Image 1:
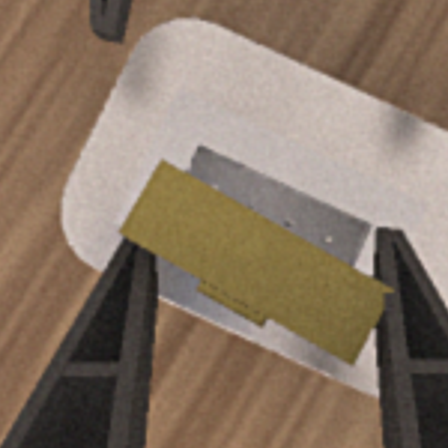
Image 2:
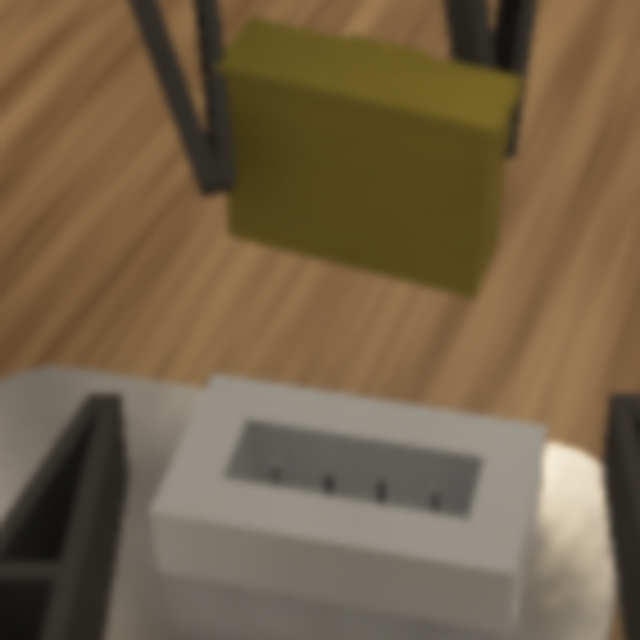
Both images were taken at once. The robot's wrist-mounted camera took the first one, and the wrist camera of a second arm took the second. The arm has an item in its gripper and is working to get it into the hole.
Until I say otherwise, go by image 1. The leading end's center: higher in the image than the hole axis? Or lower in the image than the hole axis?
Lower

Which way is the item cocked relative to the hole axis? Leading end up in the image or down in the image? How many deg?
Down, 3°

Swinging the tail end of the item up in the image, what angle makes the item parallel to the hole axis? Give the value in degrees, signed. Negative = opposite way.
-3

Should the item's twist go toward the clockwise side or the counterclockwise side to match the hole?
counterclockwise

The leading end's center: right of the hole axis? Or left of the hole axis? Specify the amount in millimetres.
Left, 3.1 mm

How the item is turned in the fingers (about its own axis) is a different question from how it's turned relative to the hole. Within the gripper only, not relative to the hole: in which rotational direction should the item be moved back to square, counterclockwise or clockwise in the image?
Counterclockwise

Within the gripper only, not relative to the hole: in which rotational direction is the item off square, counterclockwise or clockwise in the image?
Clockwise

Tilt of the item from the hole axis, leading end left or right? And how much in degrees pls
Right, 3°

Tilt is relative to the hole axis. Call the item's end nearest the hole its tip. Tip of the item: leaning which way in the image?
Right

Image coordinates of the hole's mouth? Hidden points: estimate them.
(272, 213)

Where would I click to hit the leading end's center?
(257, 270)

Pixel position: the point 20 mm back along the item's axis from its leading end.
(256, 262)

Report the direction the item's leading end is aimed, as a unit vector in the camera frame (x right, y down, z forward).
[-0.05, 0.23, 0.97]

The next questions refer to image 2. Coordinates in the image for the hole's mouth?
(354, 467)

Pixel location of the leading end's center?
(363, 244)

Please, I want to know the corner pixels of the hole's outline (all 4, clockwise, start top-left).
(247, 418), (484, 457), (468, 519), (221, 477)

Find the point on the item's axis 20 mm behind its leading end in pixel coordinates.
(368, 90)

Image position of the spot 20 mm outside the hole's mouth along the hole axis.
(348, 331)

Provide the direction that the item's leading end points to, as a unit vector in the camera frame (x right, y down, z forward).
[-0.06, 0.78, 0.62]

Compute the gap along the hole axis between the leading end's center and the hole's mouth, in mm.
24.6 mm

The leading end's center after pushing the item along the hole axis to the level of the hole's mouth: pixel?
(369, 411)

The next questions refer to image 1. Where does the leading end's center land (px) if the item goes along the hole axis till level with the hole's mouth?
(250, 269)
